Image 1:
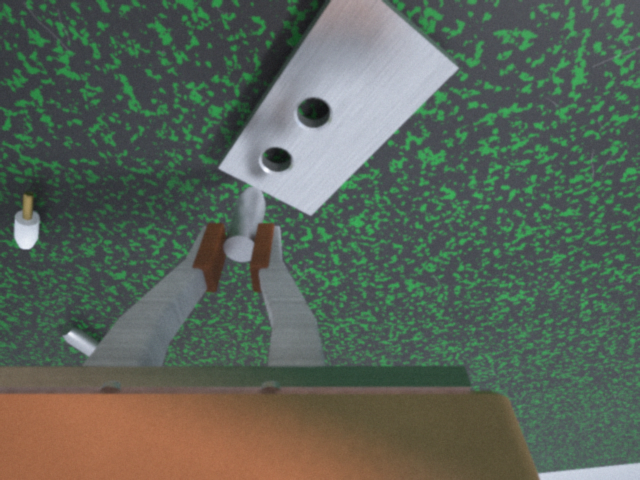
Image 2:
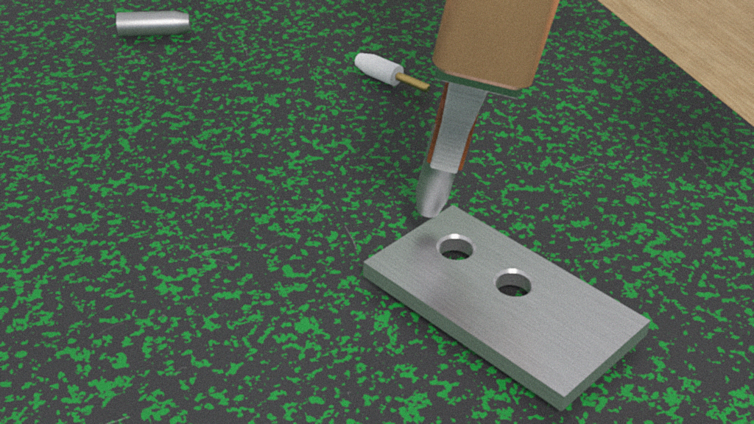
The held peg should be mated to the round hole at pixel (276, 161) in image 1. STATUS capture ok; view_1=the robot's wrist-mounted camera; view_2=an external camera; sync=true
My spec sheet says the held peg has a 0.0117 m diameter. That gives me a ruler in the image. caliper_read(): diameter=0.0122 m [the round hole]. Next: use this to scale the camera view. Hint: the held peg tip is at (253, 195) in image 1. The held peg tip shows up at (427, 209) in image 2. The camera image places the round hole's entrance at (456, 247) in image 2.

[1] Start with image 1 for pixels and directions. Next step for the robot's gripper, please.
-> Tilt the held peg's tail end 10 deg farther from the camera, pivoting on its tip. Move the held peg 7 mm right and 13 mm closer to the camera. Then slide it straight in.
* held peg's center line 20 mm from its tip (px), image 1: (246, 224)
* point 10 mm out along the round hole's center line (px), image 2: (457, 224)
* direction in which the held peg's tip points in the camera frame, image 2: [-0.18, 0.76, 0.63]
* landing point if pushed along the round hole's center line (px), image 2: (426, 226)
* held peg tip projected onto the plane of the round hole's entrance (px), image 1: (255, 183)
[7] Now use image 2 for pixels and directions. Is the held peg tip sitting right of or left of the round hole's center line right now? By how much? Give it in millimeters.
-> 11 mm left
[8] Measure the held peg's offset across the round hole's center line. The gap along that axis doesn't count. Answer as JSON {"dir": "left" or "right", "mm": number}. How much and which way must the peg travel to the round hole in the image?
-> {"dir": "right", "mm": 11}
